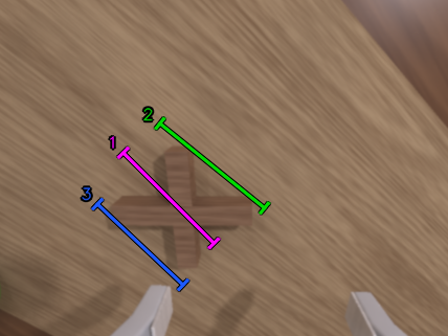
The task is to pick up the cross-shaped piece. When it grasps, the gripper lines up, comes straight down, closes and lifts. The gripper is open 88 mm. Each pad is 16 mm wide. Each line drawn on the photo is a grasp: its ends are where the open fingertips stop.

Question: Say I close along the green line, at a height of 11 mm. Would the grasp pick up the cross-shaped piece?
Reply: No.
